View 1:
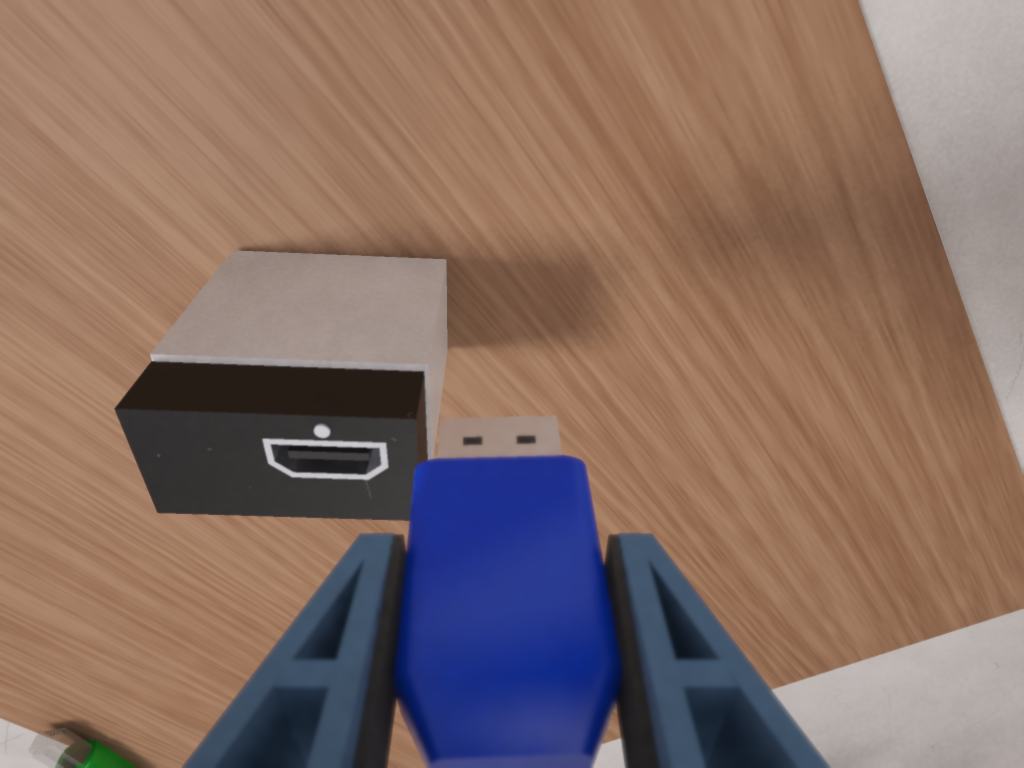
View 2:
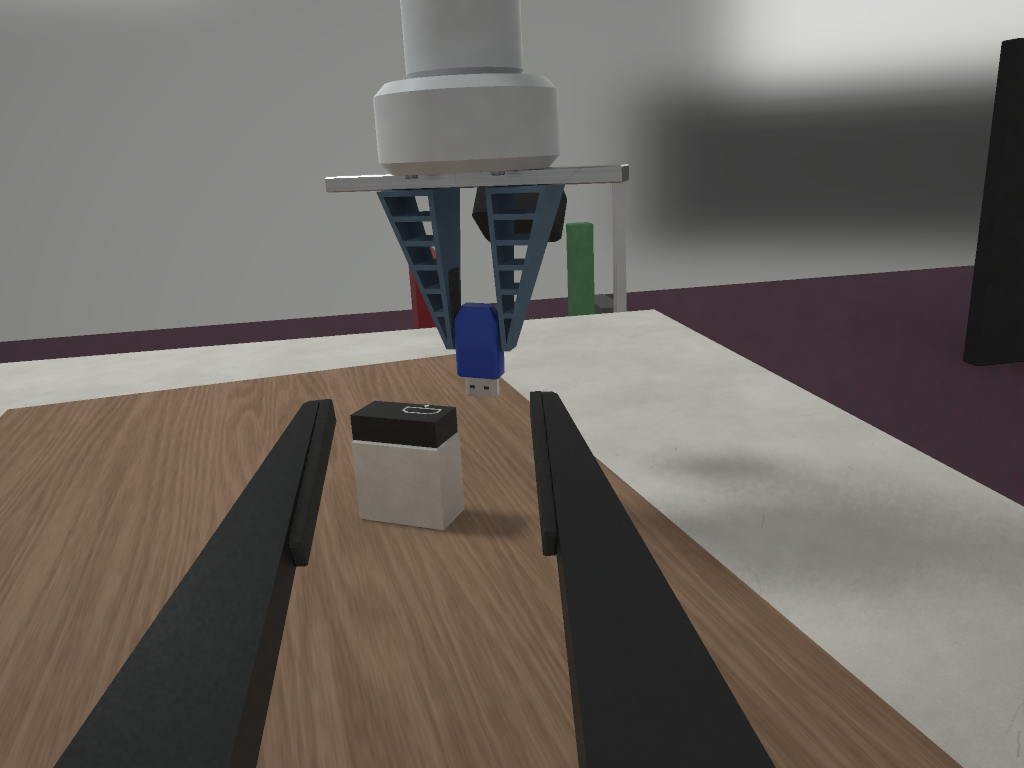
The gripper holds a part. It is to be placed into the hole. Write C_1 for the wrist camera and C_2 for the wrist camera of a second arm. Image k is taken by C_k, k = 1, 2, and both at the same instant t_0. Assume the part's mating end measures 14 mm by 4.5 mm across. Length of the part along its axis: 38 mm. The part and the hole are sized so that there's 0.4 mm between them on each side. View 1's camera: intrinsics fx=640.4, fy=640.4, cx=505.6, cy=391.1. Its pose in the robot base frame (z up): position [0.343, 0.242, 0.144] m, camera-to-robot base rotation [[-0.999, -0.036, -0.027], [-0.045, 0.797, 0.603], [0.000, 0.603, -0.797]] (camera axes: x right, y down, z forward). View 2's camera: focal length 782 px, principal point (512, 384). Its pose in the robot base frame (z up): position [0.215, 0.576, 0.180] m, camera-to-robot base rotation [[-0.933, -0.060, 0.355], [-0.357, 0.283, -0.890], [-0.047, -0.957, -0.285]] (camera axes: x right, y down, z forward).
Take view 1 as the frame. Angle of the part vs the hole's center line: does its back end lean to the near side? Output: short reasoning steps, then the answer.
Leading end at (498, 429)
30 mm back along its center line: (507, 666)
If it were straight, that would be at (495, 657)
The difference has a component of 7.6 px to the far side
At about 6.66 px/mm, that's 7.6 / 6.66 = 1.1 mm
Its back end leans asin(1.1 / 30) = 2° that way, so its leading end points to the near side
Answer: no
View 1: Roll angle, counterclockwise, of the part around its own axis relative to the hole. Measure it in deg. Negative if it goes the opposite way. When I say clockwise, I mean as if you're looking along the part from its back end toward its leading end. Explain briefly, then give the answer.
Across its leading end, its midline runs from (441, 430) to (555, 427)
Matched to the hole, that would run from (441, 428) to (555, 429)
So it's rolled about 3° counterclockwise
Answer: 3
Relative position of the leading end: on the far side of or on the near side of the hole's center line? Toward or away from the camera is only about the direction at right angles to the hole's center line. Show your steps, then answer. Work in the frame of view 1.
View 1: leading end at (498, 429), hole at (327, 459)
View 2: leading end at (481, 395), hole at (420, 410)
Let g be the gap along the axis, d the offset away from view 1's camera, and s the offset to the right in view 1
s ≈ 21.0 mm
In view 1 it looks -9.1 mm out along the axis: 0.71 g + 0.69 d - 0.11 s = -9.1
In view 2 it looks 4.2 mm out along the axis: 0.95 g - 0.24 d - 0.2 s = 4.2
Solving: g = 5.0 mm, d = -15.0 mm
Answer: near side
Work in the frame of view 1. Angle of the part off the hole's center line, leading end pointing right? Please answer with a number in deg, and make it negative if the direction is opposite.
-3
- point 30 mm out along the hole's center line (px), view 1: (261, 664)
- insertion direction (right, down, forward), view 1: [0.00, -0.60, 0.80]
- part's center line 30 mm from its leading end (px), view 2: (478, 325)
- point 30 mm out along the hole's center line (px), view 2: (414, 340)
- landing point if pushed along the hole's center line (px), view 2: (482, 406)
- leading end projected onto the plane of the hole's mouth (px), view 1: (498, 404)
